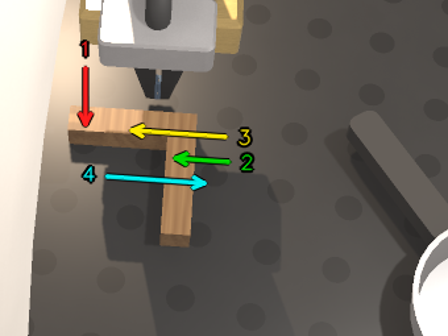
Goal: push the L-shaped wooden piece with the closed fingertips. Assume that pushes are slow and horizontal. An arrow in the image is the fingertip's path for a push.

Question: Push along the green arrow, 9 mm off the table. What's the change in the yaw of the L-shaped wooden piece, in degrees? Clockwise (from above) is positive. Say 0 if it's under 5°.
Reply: 0
